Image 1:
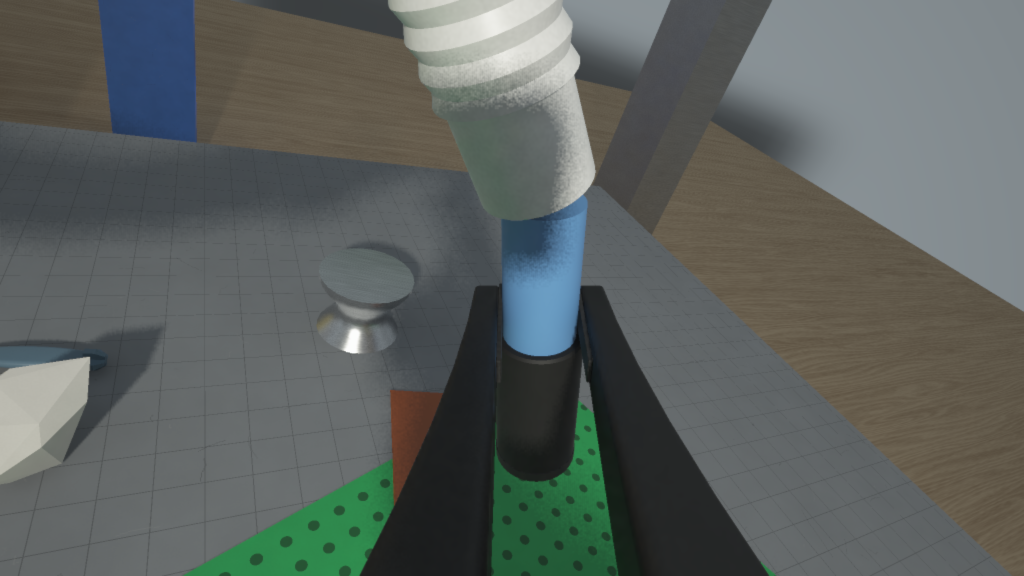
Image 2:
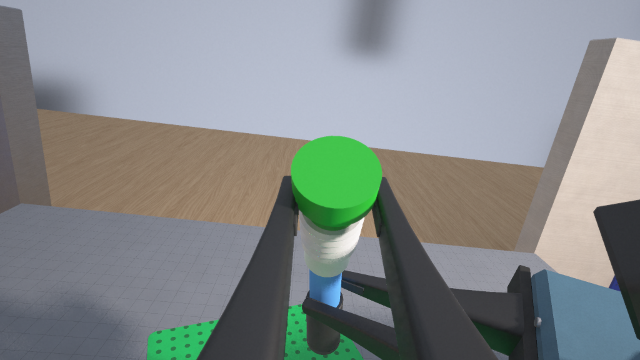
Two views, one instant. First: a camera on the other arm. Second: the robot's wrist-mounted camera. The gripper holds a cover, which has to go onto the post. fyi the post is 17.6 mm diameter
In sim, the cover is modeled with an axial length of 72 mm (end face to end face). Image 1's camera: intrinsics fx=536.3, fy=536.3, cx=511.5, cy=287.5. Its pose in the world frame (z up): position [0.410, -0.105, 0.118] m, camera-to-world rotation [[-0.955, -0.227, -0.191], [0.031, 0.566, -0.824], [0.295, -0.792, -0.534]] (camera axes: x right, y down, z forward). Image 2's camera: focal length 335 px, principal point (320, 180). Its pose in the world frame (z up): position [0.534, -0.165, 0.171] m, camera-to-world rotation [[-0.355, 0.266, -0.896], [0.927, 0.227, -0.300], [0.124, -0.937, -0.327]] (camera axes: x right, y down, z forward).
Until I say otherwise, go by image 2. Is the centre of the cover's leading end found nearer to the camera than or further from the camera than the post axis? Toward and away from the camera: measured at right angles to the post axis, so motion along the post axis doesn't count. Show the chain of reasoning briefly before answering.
Image 2: leading end at (327, 255), post at (326, 257)
Image 1: leading end at (537, 183), post at (544, 200)
Let g be the gap along the axis, d the offset away from image 2's camera, and s the offset to the right in image 2
s ≈ 0.4 mm
In image 2 it looks 1.4 mm out along the axis: 0.67 g + 0.75 d = 1.4
In image 1 it looks -1.5 mm across the axis (right is positive): 0.91 d + 0.42 s = -1.5
Solving: g = 4.1 mm, d = -1.8 mm
Answer: Nearer

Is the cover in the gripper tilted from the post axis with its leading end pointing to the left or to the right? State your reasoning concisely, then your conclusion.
Leading end at (327, 255)
50 mm back along its center line: (332, 203)
If it were straight, that would be at (330, 174)
The difference has a component of 3.6 px to the right
At about 2.46 px/mm, that's 3.6 / 2.46 = 1.5 mm
Its rear end leans asin(1.5 / 50) = 2° that way, so its leading end points to the left
Answer: Left

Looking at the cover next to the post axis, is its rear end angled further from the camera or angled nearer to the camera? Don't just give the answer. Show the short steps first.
Leading end at (327, 255)
50 mm back along its center line: (332, 203)
If it were straight, that would be at (330, 174)
The difference has a component of 23.9 px nearer to the camera
At about 1.47 px/mm, that's 23.9 / 1.47 = 16.3 mm
Its rear end leans asin(16.3 / 50) = 19° that way, so its leading end points further from the camera
Answer: Nearer

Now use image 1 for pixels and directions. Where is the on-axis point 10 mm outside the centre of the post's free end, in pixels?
(545, 153)

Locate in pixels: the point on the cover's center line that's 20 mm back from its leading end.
(506, 88)

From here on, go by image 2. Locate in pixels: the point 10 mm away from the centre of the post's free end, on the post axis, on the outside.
(326, 244)

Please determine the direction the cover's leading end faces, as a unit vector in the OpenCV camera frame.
[-0.03, 0.58, 0.81]

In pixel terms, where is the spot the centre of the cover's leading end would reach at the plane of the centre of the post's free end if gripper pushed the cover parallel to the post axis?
(326, 260)

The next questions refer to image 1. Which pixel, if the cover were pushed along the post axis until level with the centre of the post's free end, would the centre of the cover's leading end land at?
(536, 203)

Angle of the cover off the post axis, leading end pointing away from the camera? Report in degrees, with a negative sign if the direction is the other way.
+10
